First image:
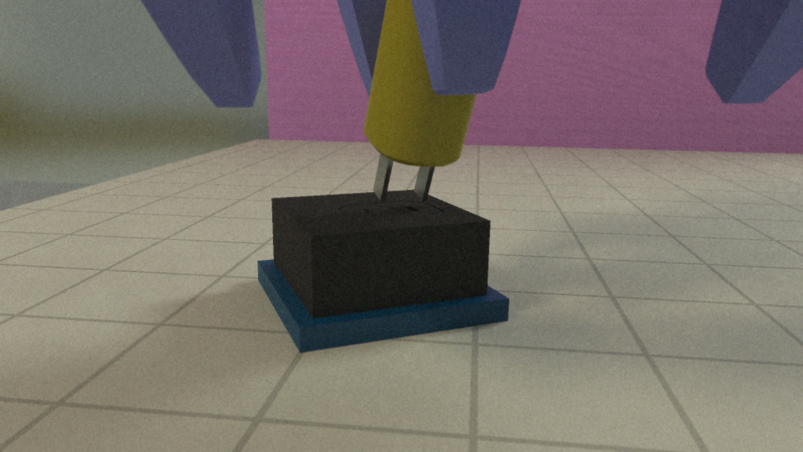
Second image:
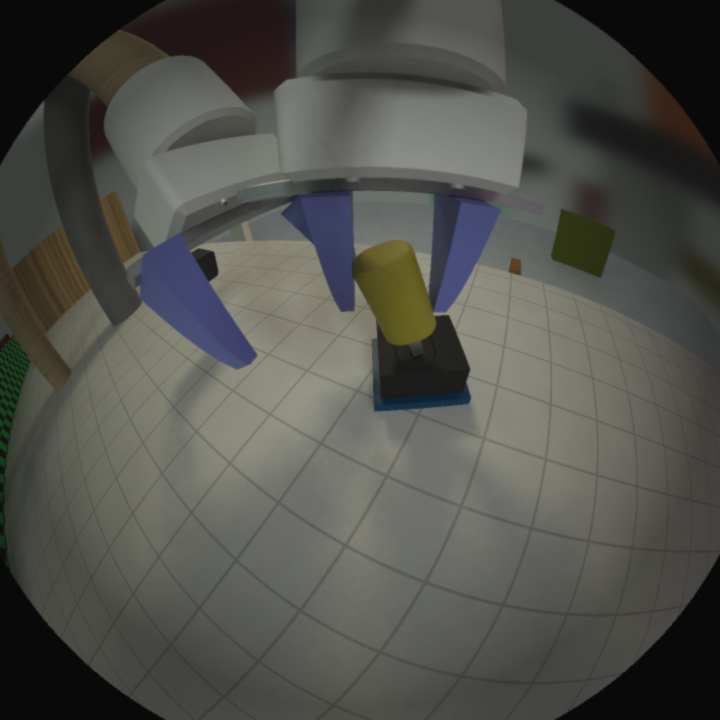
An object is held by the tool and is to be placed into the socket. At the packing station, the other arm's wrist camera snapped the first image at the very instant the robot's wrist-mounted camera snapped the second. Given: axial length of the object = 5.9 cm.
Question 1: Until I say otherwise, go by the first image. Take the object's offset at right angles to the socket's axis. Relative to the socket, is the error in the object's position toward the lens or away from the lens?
Away from the lens
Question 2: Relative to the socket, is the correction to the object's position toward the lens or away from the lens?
Toward the lens
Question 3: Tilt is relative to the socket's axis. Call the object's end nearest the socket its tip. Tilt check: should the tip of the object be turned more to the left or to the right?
right
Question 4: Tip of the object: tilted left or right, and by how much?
Left by 10°
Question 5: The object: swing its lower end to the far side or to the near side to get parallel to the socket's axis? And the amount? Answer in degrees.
15 deg to the near side
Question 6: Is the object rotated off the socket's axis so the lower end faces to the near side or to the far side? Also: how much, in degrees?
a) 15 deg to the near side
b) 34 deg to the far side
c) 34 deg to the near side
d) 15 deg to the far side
d
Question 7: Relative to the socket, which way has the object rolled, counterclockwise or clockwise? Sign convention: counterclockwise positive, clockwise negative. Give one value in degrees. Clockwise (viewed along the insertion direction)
0
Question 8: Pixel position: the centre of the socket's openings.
[390, 210]
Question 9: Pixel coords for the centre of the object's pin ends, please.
[399, 196]
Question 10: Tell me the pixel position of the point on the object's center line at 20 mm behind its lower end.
[414, 131]
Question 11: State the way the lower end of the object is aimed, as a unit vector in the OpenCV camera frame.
[-0.20, 0.86, 0.47]
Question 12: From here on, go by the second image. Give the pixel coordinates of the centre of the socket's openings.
[414, 346]
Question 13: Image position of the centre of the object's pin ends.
[417, 345]
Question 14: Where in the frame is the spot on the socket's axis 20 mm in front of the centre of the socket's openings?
[415, 318]
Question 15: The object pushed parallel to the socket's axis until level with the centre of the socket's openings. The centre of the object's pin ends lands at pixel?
[417, 349]
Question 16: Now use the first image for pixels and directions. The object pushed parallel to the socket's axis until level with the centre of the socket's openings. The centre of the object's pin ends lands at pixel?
[399, 208]
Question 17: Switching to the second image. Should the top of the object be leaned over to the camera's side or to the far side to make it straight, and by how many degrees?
To the far side, 8 degrees.
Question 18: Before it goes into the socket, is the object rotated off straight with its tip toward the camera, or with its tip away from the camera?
It's rotated with its tip away from the camera.
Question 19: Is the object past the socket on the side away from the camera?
No
